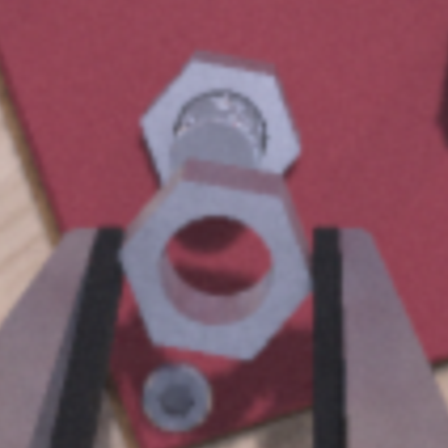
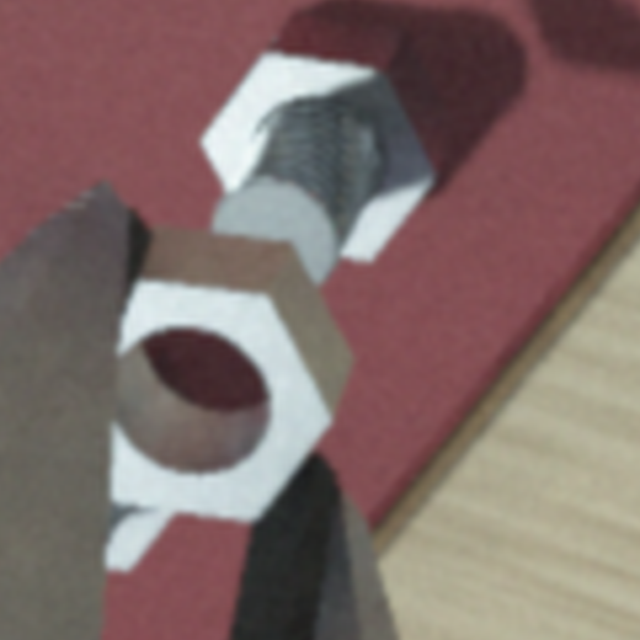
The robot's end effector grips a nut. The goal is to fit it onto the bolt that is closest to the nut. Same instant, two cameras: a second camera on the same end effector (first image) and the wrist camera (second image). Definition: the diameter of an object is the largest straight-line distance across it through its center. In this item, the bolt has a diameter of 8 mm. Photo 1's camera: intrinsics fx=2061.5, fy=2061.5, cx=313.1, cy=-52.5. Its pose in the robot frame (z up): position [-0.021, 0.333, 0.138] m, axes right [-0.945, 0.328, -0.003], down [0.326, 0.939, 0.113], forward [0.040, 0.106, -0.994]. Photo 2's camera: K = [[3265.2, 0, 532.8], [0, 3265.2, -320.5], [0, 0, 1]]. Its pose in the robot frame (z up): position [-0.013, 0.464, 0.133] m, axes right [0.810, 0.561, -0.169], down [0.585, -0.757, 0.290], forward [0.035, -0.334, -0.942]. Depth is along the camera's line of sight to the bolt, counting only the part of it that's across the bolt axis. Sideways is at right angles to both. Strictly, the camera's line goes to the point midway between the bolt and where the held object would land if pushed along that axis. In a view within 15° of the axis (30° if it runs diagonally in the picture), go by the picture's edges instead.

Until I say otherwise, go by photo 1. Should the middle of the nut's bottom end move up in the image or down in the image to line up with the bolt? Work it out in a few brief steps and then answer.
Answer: Leading end at (221, 243), bolt at (214, 163)
Gap along the axis ≈ 16.8 mm
Pushed straight on, it lands at (230, 193)
Its miss has a component of 29.7 px down in the image
Scale that way ≈ 11.44 px/mm
Offset = 29.7 / 11.44 = 2.6 mm
=> up
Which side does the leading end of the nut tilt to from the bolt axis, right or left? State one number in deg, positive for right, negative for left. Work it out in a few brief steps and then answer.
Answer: Leading end at (221, 243)
10 mm back along its center line: (213, 284)
If it were straight, that would be at (214, 278)
The difference has a component of 0.9 px left
At about 13.7 px/mm, that's 0.9 / 13.7 = 0.1 mm
Its back end leans asin(0.1 / 10) = 1° that way, so its leading end points right
=> 1
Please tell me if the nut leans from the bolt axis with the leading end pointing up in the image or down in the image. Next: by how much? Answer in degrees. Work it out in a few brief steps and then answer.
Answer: Leading end at (221, 243)
10 mm back along its center line: (213, 284)
If it were straight, that would be at (214, 278)
The difference has a component of 6.4 px down in the image
At about 13.37 px/mm, that's 6.4 / 13.37 = 0.5 mm
Its back end leans asin(0.5 / 10) = 3° that way, so its leading end points up in the image
=> up, 3°
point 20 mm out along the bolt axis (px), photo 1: (200, 220)
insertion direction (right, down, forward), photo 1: [0.00, -0.11, 0.99]
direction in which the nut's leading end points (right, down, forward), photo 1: [0.01, -0.16, 0.99]
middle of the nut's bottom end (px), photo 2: (219, 339)
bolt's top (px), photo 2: (273, 241)
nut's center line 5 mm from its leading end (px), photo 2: (198, 384)
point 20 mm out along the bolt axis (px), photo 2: (181, 412)
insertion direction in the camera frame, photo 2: [0.17, -0.29, 0.94]
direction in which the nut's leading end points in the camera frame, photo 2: [0.13, -0.27, 0.95]
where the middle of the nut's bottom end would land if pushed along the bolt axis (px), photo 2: (294, 201)
